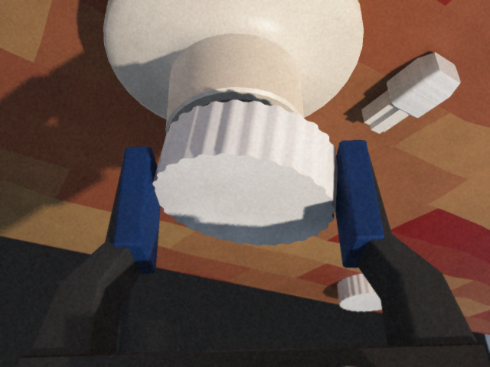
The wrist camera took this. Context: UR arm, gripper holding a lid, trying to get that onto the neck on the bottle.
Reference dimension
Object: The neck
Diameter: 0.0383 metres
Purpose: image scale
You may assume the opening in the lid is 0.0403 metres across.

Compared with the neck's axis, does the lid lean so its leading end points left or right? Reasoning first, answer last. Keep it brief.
Leading end at (250, 157)
10 mm back along its center line: (245, 189)
If it were straight, that would be at (251, 189)
The difference has a component of 6.3 px left
At about 3.89 px/mm, that's 6.3 / 3.89 = 1.6 mm
Its tail end leans asin(1.6 / 10) = 9° that way, so its leading end points right
Final answer: right
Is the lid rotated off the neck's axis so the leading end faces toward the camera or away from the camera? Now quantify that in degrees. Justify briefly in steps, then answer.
If it were straight, the lid would be seen about 55° from end-on
It's seen about 56° from end-on
Its tail end leans 56 - 55 = 1° away from the camera, so its leading end points toward the camera
Final answer: toward, 1 deg
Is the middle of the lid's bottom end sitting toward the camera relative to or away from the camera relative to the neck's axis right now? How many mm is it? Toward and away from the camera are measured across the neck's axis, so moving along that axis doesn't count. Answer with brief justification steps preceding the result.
Leading end at (250, 157), neck at (235, 137)
Gap along the axis ≈ 7.1 mm
Pushed straight on, it lands at (249, 136)
Its miss has a component of 0.5 px toward the camera
Scale that way ≈ 2.19 px/mm
Offset = 0.5 / 2.19 = 0.2 mm
Final answer: toward, 0.2 mm
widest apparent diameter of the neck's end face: 134 px
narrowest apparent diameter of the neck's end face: 81 px
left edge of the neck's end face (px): (169, 138)
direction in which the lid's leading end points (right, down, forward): [0.14, -0.85, 0.51]
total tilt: 9 deg
